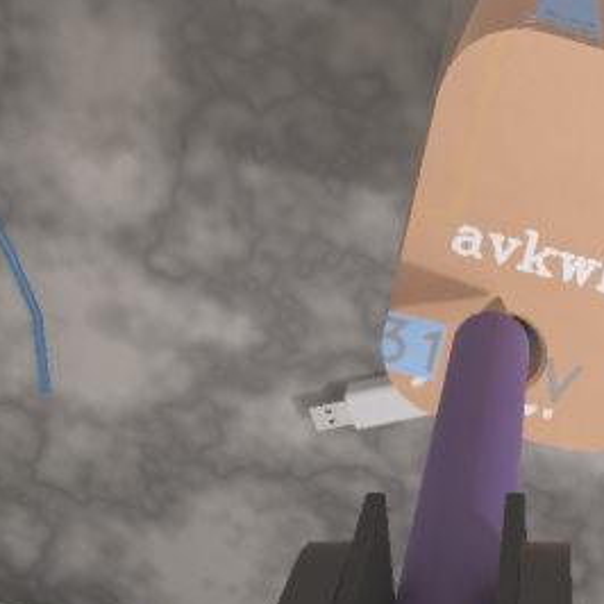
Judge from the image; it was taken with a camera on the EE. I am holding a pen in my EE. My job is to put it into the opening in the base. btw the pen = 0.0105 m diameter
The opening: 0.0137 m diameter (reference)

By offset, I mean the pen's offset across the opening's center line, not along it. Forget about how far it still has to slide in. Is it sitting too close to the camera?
Yes
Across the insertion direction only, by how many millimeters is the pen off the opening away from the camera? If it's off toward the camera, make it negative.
-9.9 mm
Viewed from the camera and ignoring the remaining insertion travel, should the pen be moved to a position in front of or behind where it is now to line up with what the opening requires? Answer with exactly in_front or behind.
behind
